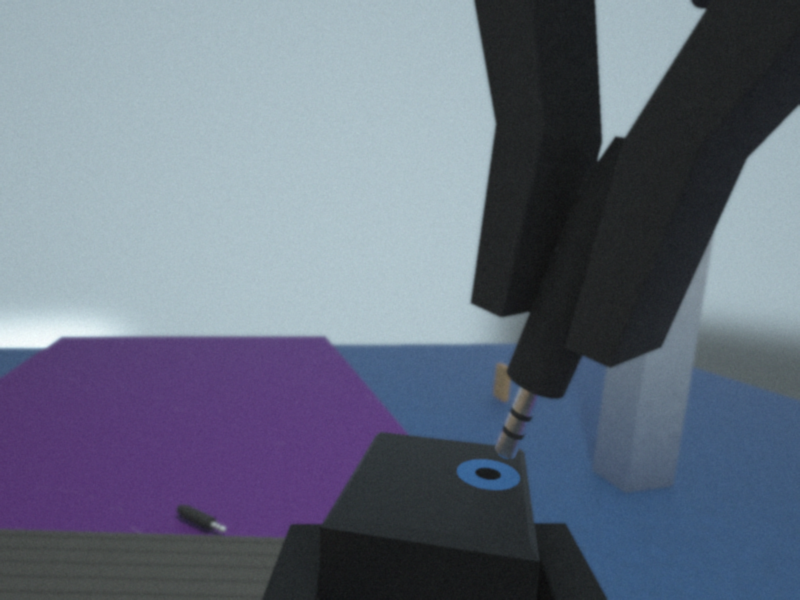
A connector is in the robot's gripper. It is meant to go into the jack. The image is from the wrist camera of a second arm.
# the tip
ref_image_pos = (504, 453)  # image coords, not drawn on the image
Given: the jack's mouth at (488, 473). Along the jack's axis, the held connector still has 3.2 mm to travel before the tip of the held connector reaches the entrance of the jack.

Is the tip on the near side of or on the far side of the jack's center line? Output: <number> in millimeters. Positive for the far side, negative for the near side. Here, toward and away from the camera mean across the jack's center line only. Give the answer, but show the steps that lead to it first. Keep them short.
Tip at (504, 453), jack at (488, 473)
Gap along the axis ≈ 3.2 mm
Pushed straight in, it lands at (502, 472)
Its miss has a component of 3.6 px to the far side
Scale that way ≈ 2.84 px/mm
Offset = 3.6 / 2.84 = 1.3 mm
Answer: 1.3

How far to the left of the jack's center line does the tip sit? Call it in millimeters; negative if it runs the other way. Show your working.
Tip at (504, 453), jack at (488, 473)
Gap along the axis ≈ 3.2 mm
Pushed straight in, it lands at (502, 472)
Its miss has a component of 14.6 px right
Scale that way ≈ 6.24 px/mm
Offset = 14.6 / 6.24 = 2.3 mm
Answer: -2.3

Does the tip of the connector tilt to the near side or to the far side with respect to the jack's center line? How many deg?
8° to the far side

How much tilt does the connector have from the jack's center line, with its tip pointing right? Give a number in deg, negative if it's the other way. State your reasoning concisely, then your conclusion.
Tip at (504, 453)
30 mm back along its center line: (575, 287)
If it were straight, that would be at (516, 271)
The difference has a component of 58.2 px right
At about 6.92 px/mm, that's 58.2 / 6.92 = 8.4 mm
Its tail end leans asin(8.4 / 30) = 16° that way, so its tip points left
Answer: -16

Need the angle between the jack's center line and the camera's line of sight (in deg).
64

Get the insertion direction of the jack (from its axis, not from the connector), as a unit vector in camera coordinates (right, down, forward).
[-0.04, 0.99, 0.13]

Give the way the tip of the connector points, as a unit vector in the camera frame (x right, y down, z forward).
[-0.28, 0.91, 0.32]

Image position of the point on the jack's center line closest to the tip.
(489, 455)

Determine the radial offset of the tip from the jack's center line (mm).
2.7
